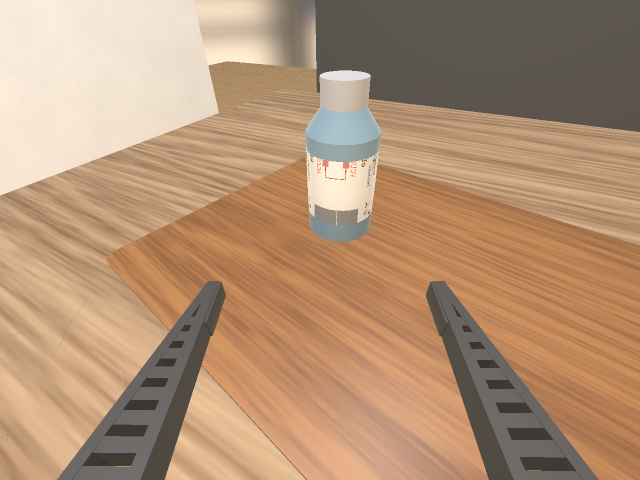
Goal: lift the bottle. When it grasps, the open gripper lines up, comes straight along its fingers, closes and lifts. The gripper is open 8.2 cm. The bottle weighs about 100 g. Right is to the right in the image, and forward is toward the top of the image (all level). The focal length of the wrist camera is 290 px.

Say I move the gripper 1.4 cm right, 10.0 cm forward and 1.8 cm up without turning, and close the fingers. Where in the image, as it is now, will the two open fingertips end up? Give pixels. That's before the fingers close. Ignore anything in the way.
(280, 147) and (410, 146)

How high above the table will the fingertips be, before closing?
6.1 cm

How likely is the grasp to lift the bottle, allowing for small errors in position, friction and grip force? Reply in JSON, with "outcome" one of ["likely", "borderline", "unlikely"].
{"outcome": "likely"}

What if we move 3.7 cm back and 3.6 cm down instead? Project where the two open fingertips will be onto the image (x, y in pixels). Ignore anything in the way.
(220, 423) and (434, 425)

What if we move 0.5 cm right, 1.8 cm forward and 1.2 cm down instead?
(249, 276) and (422, 275)

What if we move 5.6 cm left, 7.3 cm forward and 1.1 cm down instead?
(168, 211) and (300, 210)

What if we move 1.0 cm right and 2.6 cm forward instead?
(258, 246) and (432, 246)

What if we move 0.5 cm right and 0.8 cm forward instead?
(239, 274) and (433, 274)
